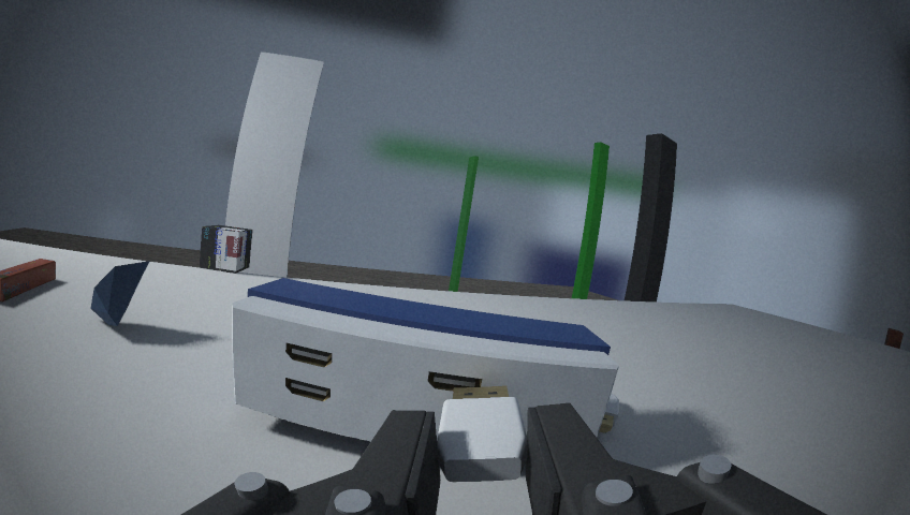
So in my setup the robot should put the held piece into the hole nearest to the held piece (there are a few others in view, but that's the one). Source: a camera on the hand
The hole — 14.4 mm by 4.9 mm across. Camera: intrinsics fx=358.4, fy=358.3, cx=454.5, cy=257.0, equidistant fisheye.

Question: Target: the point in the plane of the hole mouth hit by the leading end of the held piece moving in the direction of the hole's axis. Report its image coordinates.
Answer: [480, 391]

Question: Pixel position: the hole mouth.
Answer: [454, 383]

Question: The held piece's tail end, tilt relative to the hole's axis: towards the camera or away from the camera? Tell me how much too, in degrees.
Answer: 0°

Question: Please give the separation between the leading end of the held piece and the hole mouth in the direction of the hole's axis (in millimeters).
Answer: 1.7 mm

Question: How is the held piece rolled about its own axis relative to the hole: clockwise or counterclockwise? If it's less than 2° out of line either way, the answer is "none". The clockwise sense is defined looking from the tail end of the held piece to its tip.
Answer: Counterclockwise

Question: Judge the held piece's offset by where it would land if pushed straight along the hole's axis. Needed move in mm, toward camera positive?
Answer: 2.9 mm

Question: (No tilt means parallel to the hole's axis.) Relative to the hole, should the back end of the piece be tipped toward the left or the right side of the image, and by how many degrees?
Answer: Toward the right side, 3 degrees

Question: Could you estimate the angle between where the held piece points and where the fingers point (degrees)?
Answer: 0°

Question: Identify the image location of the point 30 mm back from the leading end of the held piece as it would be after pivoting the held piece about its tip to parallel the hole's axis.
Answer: [489, 461]

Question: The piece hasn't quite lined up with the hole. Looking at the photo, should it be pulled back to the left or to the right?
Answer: It should be pulled back to the left.

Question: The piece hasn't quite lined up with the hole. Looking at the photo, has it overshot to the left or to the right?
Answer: It has overshot to the right.

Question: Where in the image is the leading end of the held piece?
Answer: [480, 394]

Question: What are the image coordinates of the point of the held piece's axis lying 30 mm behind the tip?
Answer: [482, 460]
